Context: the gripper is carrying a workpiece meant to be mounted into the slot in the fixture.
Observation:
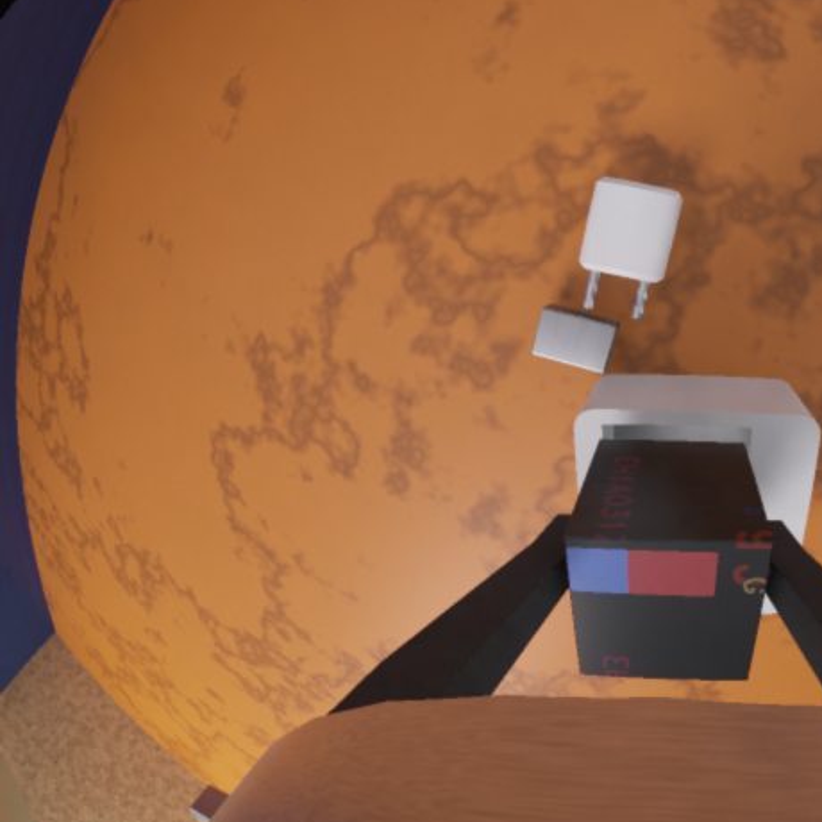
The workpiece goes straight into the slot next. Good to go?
Yes. It's lined up and straight, so push it straight in.
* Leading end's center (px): [670, 503]
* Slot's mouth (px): [674, 492]
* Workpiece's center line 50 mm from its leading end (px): [666, 602]
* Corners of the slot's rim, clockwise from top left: [601, 423], [751, 427], [738, 551], [607, 548]
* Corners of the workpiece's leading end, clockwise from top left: [599, 438], [744, 442], [731, 560], [605, 556]
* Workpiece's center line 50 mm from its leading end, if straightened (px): [667, 603]
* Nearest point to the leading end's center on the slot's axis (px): [674, 507]
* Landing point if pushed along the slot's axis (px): [670, 488]
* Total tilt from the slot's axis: 0°
